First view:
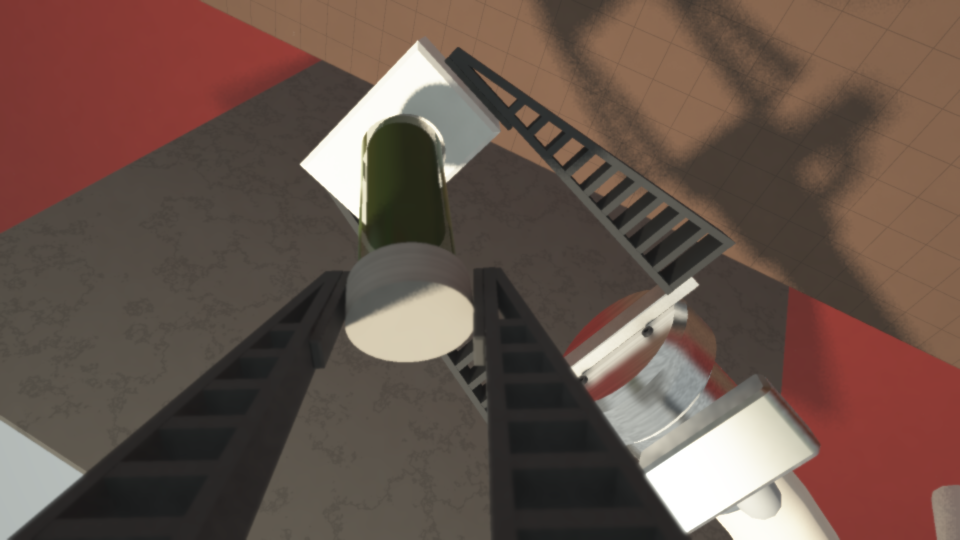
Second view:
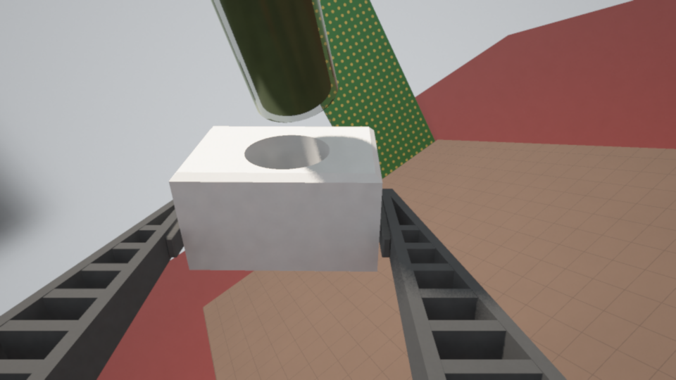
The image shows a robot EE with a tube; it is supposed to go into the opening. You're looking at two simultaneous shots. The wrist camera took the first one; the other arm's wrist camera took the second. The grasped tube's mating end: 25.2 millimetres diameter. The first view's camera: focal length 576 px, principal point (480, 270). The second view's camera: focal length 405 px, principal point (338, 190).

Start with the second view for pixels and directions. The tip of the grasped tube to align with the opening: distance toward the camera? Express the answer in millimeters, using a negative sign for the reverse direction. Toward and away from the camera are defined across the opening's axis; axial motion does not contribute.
3.1
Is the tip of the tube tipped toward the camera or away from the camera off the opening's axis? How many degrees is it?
20° away
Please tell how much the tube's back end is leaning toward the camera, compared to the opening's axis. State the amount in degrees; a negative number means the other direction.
20
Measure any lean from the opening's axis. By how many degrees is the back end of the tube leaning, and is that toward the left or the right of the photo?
12°, toward the left.
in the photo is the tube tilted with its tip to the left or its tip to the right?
right
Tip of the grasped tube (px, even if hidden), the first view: (401, 148)
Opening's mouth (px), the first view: (407, 152)
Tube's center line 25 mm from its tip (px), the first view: (404, 199)
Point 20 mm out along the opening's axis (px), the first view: (400, 167)
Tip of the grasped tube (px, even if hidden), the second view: (297, 96)
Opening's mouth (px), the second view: (287, 150)
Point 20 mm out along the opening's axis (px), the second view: (283, 86)
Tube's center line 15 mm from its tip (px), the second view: (283, 52)
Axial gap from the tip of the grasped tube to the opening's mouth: 15.9 mm
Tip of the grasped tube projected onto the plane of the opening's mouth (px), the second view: (299, 146)
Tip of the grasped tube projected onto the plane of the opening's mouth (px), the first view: (406, 138)
